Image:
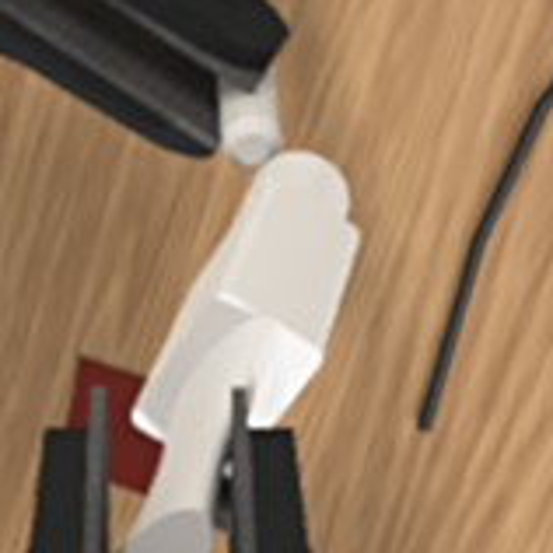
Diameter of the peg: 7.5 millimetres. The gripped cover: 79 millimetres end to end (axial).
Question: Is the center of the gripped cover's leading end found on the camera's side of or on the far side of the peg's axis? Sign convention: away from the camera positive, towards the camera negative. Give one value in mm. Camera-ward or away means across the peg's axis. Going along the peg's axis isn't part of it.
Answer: 3.4
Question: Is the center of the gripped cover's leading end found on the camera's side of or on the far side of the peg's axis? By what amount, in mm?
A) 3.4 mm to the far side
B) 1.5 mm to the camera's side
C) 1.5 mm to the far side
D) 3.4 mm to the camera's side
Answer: A
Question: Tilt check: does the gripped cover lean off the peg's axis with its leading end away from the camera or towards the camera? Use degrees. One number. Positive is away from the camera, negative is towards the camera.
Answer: 5
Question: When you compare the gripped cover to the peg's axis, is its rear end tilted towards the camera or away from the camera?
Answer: towards
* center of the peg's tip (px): (252, 148)
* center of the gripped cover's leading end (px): (300, 196)
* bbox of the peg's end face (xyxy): [234, 132, 269, 164]
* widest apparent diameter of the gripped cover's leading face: 97 px
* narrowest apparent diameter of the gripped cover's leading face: 87 px
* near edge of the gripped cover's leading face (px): (296, 150)
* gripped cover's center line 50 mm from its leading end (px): (215, 410)
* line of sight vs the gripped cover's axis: 27°
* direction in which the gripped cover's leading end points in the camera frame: [0.21, -0.55, 0.81]
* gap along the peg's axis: 7.3 mm
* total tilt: 14°
